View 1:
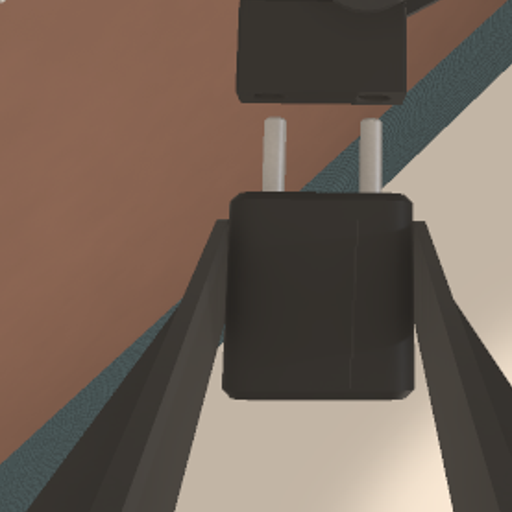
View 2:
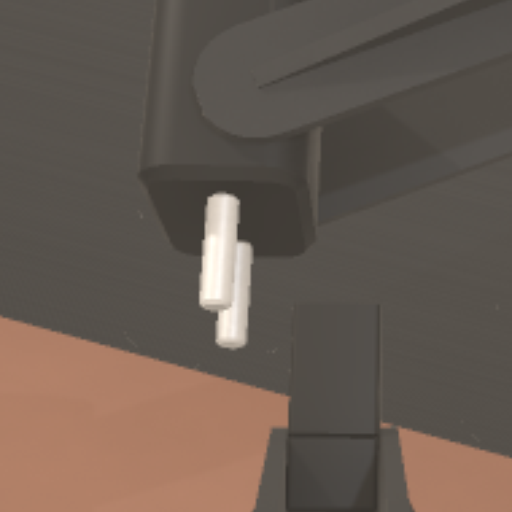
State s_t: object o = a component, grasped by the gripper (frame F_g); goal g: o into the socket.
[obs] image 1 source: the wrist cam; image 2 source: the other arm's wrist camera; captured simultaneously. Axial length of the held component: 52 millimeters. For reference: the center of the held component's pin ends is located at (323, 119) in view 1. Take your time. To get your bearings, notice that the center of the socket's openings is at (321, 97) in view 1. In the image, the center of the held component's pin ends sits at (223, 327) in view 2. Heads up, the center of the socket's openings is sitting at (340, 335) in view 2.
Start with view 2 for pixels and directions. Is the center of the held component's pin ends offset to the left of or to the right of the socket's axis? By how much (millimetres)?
Left, 16.2 mm

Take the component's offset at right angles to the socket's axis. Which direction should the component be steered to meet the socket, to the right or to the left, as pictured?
It should be steered to the right.

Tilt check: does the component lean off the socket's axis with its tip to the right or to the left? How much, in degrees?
0 deg
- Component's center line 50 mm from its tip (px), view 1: (318, 384)
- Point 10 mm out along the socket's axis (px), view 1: (320, 152)
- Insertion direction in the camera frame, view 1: [0.00, -0.97, 0.26]
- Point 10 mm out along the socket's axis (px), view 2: (342, 266)
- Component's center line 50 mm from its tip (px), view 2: (246, 12)
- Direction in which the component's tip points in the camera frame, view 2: [-0.01, 0.92, -0.39]
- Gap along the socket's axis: 0.9 mm
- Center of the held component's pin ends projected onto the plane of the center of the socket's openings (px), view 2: (223, 333)
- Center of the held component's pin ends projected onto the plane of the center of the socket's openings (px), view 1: (323, 114)

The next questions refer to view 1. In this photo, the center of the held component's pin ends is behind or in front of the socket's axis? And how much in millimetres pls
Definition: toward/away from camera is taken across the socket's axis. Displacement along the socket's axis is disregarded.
Behind, 16.3 mm

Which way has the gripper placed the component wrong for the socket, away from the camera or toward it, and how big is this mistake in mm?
Away from the camera, 16.3 mm.
